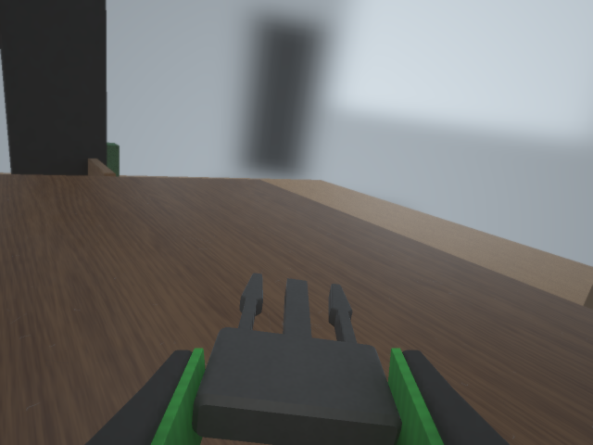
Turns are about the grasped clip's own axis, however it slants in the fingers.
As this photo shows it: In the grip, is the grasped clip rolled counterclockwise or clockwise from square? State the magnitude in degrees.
Clockwise, 8.7°
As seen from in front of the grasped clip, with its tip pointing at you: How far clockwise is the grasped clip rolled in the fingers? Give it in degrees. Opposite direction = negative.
-8.7
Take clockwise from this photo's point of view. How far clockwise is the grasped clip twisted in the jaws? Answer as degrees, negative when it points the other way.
8.7
